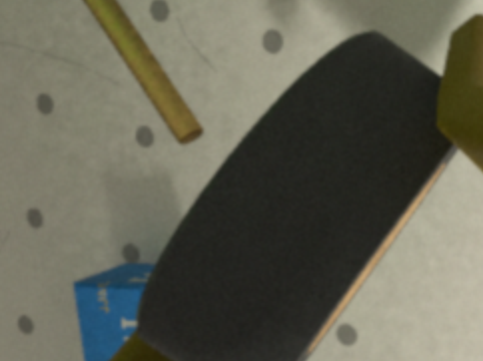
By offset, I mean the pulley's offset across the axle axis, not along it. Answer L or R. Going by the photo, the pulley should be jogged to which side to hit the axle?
L
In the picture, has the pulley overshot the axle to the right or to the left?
It has overshot to the right.
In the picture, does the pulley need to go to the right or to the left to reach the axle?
It needs to go to the left.
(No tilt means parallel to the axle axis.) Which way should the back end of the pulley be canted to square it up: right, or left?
It should be canted left.
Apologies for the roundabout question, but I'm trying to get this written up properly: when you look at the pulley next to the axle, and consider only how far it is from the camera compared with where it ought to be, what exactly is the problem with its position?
It's too far from the camera
